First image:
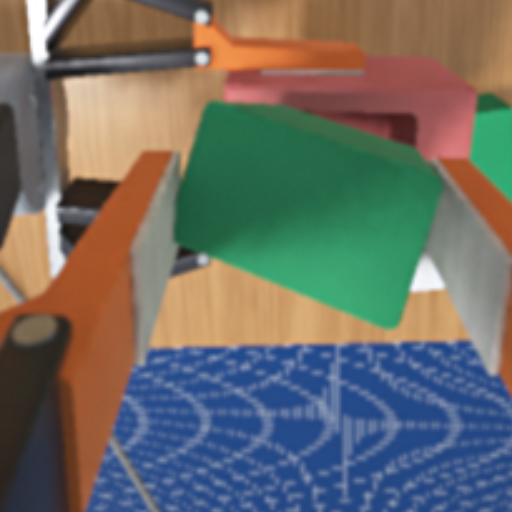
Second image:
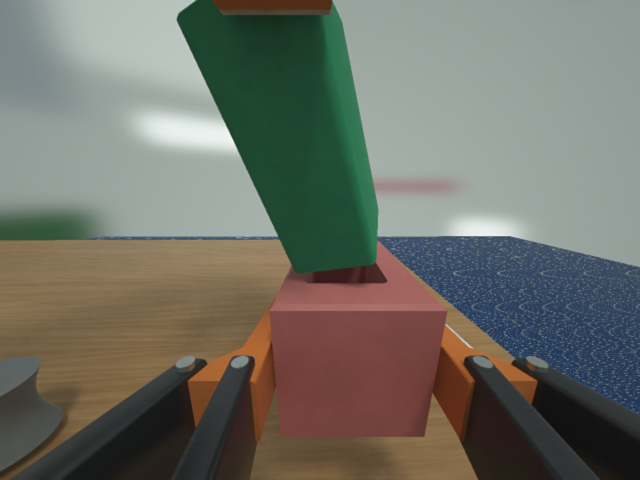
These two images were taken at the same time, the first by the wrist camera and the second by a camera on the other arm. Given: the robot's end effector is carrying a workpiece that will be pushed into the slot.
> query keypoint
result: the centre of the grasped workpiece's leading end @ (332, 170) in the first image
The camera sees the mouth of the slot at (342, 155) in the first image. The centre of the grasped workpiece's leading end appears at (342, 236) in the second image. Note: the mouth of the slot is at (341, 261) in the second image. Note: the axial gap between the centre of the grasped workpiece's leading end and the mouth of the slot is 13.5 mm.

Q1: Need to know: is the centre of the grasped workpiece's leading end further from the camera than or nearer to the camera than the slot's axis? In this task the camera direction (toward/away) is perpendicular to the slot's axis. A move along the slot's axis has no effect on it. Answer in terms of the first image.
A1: nearer

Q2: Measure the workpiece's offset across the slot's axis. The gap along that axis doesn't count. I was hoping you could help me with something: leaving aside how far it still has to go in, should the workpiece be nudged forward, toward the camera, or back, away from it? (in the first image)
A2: back
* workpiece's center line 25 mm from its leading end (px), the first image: (323, 180)
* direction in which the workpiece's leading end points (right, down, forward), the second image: [0.29, 0.83, 0.48]

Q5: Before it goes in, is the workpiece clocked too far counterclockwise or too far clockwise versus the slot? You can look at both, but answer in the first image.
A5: clockwise

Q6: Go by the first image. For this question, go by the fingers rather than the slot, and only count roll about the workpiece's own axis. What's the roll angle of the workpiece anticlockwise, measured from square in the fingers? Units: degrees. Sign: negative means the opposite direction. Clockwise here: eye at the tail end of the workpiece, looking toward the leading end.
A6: -17
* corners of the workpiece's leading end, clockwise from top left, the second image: (323, 219), (377, 208), (375, 264), (295, 274)

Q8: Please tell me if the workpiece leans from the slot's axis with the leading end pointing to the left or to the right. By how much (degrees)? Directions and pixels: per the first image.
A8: right, 7°

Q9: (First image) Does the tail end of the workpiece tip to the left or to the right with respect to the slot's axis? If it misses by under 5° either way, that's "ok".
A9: left
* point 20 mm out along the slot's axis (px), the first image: (350, 179)
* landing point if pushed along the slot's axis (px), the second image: (342, 264)

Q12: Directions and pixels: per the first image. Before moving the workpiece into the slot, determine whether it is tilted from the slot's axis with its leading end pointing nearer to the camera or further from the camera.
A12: further

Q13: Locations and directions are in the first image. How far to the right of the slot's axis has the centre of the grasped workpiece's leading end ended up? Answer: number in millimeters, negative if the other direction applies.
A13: -5

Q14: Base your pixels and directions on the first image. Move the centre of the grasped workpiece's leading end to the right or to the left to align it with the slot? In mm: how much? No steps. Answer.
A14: right, 5 mm
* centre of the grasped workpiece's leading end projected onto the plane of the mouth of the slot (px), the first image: (327, 154)
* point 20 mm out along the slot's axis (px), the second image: (342, 220)
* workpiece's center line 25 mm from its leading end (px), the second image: (326, 181)

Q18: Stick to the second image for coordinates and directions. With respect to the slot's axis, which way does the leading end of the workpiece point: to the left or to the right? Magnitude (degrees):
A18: right, 16°

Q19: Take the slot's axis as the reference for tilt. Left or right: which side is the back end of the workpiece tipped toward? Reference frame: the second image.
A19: Left

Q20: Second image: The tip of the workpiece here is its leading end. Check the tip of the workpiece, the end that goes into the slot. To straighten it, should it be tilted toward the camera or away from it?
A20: Toward the camera

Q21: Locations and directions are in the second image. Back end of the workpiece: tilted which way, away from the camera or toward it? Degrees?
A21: Toward the camera, 15°
